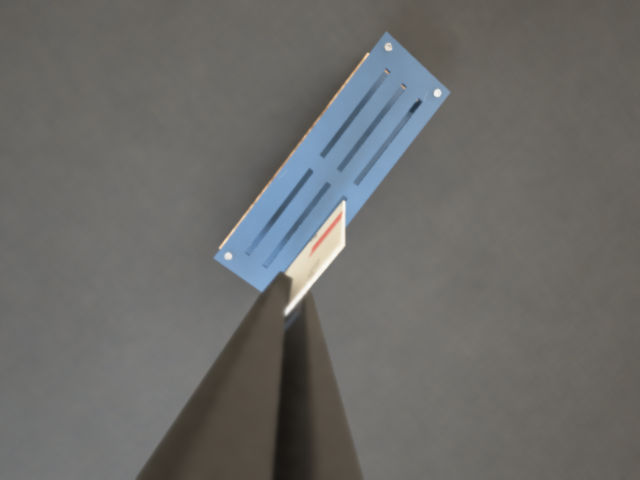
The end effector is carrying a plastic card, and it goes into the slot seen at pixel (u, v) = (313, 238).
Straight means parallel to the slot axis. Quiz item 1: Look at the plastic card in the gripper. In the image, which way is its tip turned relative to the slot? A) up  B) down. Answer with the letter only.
A
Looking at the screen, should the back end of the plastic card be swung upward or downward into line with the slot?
upward
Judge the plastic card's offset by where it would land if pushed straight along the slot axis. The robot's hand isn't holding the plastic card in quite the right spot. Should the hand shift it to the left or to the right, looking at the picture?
It should shift it to the right.
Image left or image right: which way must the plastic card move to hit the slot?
Image right
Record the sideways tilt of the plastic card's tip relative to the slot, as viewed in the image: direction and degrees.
Right, 10°
